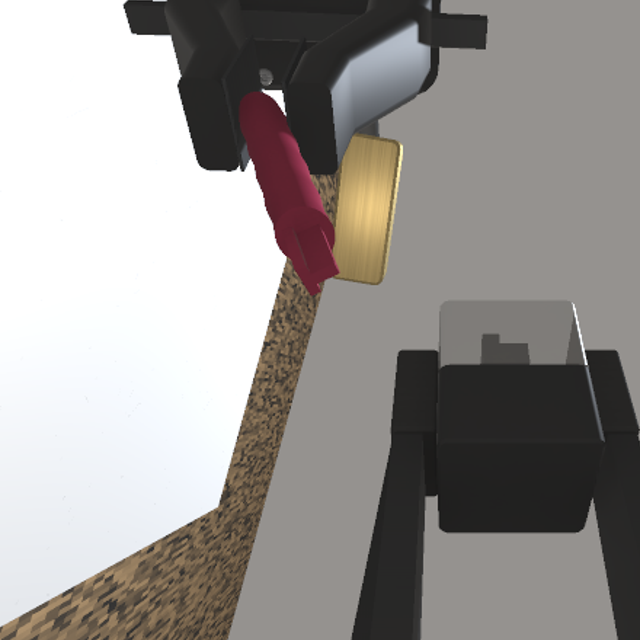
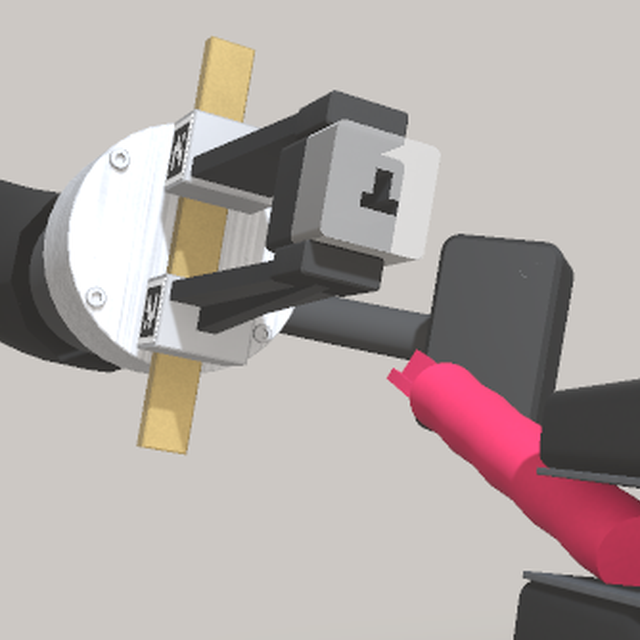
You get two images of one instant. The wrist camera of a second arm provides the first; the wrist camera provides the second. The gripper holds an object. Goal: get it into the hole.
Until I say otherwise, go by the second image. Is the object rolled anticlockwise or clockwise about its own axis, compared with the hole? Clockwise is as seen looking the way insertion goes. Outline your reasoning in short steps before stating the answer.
Across its tip, its midline runs from (400, 386) to (422, 352)
Matched to the hole, that would run from (404, 387) to (417, 350)
So it's rolled about 16° clockwise
Answer: clockwise

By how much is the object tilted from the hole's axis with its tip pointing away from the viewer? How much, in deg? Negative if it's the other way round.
5

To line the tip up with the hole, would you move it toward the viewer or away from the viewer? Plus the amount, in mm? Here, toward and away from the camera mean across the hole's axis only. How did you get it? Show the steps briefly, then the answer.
The second image: tip at (411, 369), hole at (381, 190)
The first image: tip at (320, 276), hole at (504, 351)
Let g be the gap along the axis, d the offset away from the second image's camera, and s the offset downward in the second image
s ≈ 30.3 mm
In the second image it looks -4.1 mm out along the axis: 0.46 g + 0.88 d - 0.13 s = -4.1
In the first image it looks 15.7 mm out along the axis: 0.67 g + 0.65 d + 0.36 s = 15.7
Solving: g = 14.9 mm, d = -8.0 mm
Answer: 8.0 mm away

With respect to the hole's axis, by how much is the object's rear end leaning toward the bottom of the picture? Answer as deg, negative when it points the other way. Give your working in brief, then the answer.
Tip at (411, 369)
50 mm back along its center line: (571, 501)
If it were straight, that would be at (592, 363)
The difference has a component of 132.9 px toward the bottom of the picture
At about 7.7 px/mm, that's 132.9 / 7.7 = 17.3 mm
Its rear end leans asin(17.3 / 50) = 20° that way, so its tip points toward the top of the picture
Answer: 20
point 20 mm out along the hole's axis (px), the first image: (497, 277)
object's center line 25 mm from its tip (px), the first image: (292, 201)
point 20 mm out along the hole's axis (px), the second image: (436, 172)
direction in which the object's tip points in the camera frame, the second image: [-0.37, -0.41, 0.83]
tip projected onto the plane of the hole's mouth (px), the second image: (371, 370)
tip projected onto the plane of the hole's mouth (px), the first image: (305, 332)

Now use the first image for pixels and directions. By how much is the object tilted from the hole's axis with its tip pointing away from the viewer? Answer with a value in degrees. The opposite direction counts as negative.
1

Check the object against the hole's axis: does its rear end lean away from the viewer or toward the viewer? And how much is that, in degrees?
1° toward
